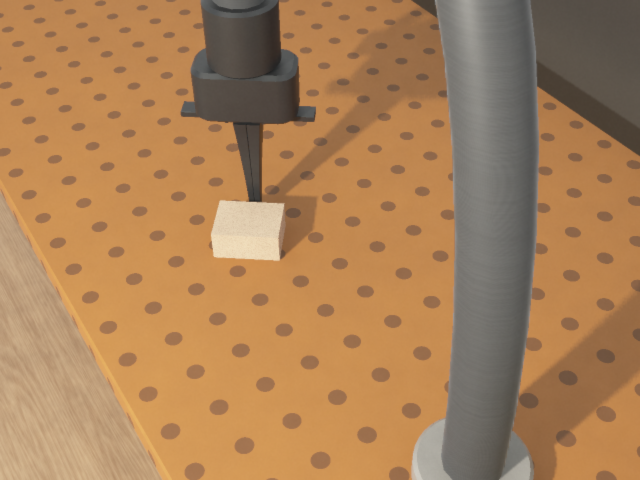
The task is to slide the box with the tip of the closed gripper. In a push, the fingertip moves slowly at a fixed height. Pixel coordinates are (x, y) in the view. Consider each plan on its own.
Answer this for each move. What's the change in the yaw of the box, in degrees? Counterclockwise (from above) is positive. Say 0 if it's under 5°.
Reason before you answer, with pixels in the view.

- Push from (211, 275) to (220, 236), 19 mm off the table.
Center of mass: (249, 230)
Looking along the push, its line passes 26 mm left of the center of mass.
Pushing on the left turns it clockwise.
Answer: -17

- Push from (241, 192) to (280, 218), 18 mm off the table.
Center of mass: (249, 230)
Looking along the push, its line passes 30 mm left of the center of mass.
Pushing on the left turns it clockwise.
Answer: -23
